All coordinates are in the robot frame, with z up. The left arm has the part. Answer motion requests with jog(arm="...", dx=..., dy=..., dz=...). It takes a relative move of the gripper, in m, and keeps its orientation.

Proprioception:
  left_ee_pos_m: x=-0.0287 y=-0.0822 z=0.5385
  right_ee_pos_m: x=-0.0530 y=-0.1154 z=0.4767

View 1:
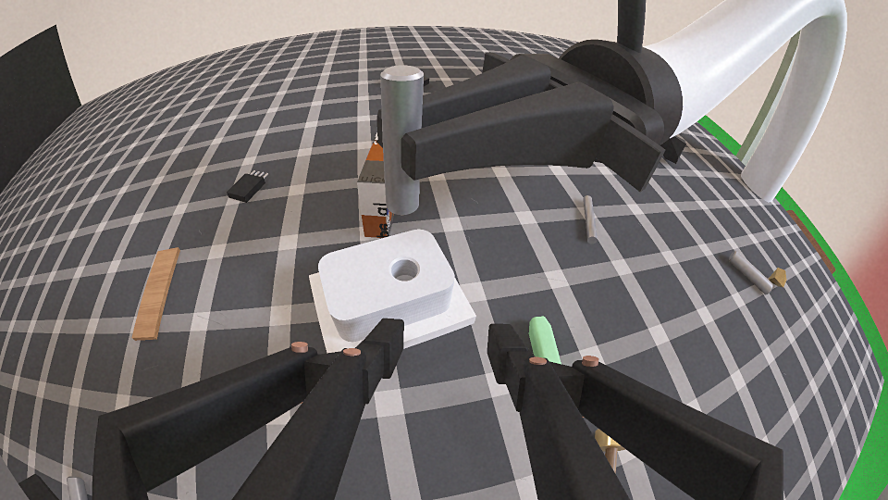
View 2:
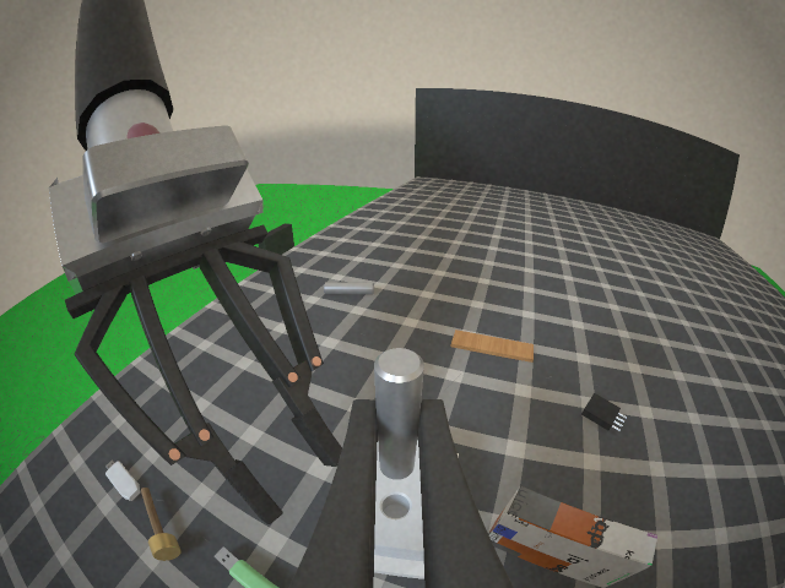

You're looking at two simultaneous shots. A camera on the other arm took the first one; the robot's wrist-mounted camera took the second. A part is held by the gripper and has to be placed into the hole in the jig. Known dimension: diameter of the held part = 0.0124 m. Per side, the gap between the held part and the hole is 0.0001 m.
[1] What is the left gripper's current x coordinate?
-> -0.0287
